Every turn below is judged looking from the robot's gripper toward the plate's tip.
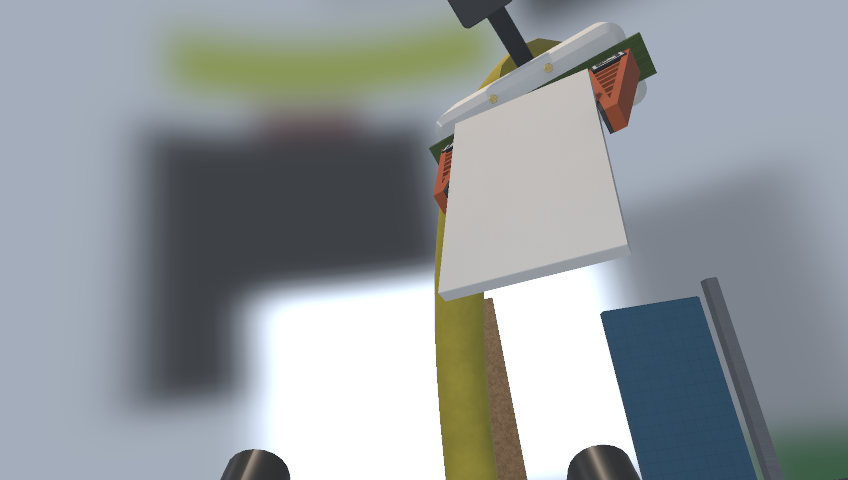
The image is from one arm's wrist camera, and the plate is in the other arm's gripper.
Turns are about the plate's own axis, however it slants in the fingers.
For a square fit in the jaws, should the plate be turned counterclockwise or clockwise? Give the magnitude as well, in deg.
clockwise, 3°
